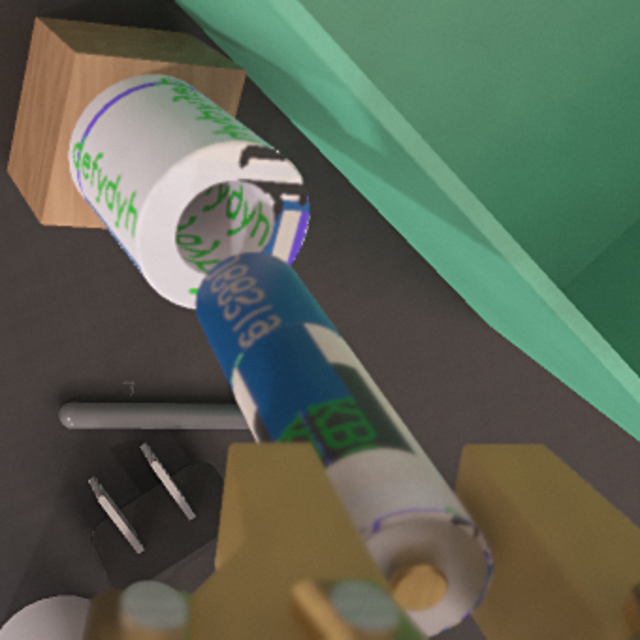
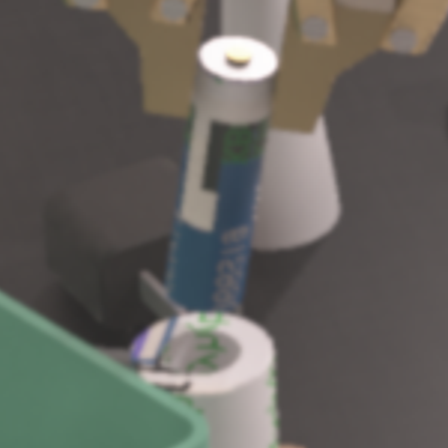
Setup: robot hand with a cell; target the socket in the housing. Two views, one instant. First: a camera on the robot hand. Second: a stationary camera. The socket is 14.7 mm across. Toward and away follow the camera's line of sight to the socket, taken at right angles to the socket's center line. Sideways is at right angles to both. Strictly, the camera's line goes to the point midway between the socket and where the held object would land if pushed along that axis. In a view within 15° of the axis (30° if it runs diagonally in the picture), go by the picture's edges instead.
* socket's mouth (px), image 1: x=224, y=228
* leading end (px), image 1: x=247, y=298
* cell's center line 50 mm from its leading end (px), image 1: x=414, y=580
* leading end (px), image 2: x=203, y=293
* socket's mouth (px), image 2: x=201, y=352
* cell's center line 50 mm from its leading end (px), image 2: x=238, y=58
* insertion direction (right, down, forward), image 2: [0.09, 0.78, 0.62]
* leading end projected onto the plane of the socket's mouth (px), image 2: x=205, y=333
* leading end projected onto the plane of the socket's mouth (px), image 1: x=218, y=267

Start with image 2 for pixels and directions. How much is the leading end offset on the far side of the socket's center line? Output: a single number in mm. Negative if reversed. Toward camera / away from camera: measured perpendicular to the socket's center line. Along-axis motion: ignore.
6

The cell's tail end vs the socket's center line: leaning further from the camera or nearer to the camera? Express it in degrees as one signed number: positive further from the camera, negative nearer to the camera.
-2

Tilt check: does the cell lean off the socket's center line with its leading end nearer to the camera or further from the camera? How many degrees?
further, 2°

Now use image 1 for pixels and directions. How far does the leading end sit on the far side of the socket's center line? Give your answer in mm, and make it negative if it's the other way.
4

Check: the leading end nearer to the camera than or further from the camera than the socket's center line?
further
